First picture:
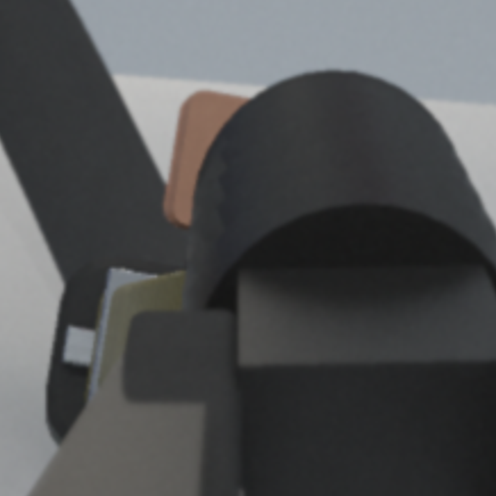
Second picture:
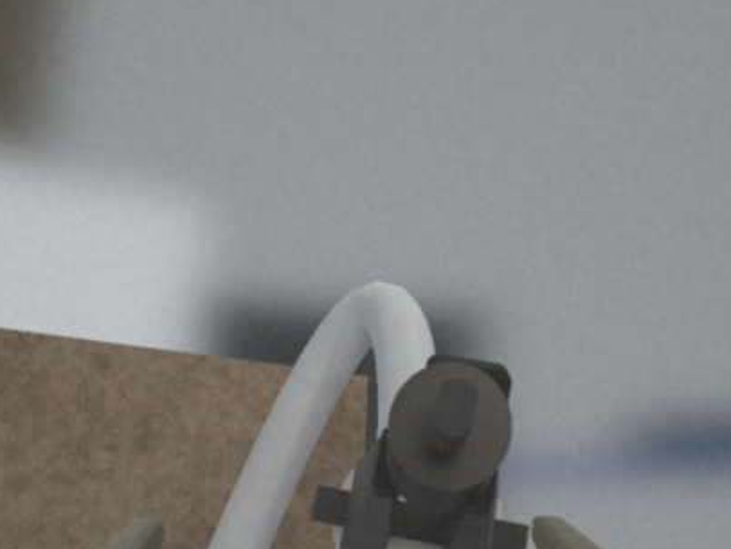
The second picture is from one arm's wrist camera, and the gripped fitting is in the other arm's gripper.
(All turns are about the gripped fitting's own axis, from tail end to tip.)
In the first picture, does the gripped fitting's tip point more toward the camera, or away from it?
away
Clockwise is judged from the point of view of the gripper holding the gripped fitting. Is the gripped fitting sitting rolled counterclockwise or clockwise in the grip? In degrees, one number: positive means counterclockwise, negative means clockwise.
1
